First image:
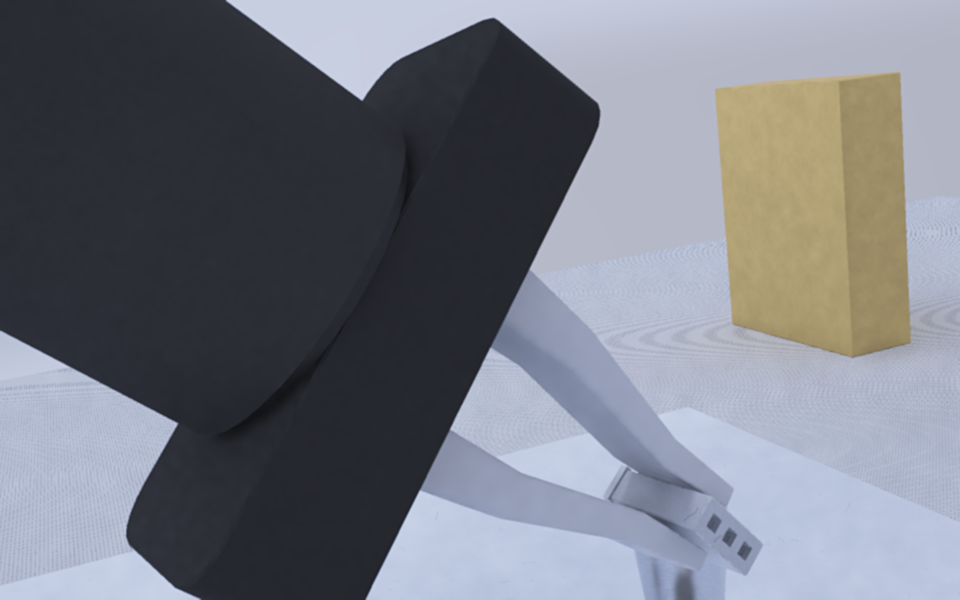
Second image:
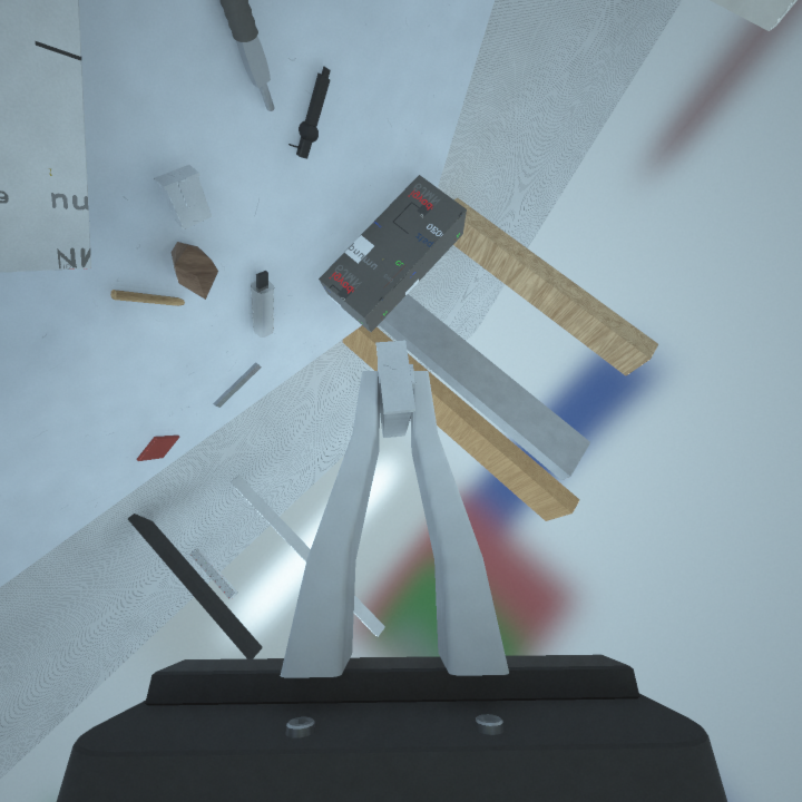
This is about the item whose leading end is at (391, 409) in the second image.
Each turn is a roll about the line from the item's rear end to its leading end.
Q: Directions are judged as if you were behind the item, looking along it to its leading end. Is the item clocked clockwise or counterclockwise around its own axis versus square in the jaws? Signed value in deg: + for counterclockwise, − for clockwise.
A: 7
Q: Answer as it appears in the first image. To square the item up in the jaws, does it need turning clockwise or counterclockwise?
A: Counterclockwise
